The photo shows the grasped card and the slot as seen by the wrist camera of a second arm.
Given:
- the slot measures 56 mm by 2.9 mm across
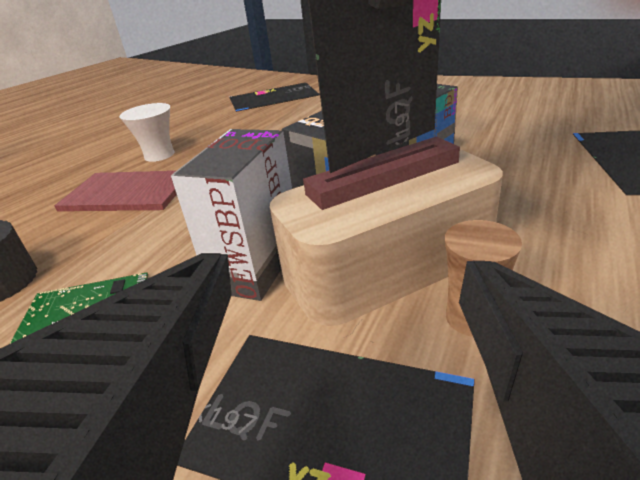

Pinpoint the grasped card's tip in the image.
(384, 150)

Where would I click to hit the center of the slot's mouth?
(383, 162)

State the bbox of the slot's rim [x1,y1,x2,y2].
[324, 144, 438, 182]

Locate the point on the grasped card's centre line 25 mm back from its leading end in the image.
(382, 93)

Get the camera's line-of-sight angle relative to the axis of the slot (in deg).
64.8°

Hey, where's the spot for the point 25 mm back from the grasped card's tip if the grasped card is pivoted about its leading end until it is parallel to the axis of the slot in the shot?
(382, 91)

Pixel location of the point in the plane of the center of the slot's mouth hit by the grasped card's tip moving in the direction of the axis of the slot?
(384, 160)

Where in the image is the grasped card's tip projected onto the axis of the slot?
(383, 151)

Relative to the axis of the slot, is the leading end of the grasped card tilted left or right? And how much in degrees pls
right, 0.3°

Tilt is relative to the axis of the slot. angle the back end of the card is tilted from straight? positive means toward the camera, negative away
+6.6°

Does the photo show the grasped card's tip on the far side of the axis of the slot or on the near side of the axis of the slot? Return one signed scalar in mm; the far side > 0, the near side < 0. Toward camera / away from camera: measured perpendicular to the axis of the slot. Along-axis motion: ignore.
1.6

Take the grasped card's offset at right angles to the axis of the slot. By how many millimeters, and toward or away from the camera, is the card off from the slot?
1.6 mm away from the camera.

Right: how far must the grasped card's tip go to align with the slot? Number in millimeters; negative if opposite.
-0.5
